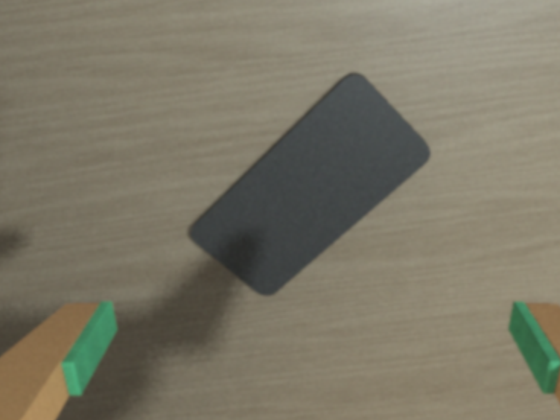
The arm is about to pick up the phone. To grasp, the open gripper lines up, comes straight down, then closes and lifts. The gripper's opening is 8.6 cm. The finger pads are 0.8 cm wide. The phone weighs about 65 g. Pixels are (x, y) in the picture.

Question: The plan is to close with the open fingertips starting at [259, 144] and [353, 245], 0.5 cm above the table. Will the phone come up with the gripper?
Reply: Yes.
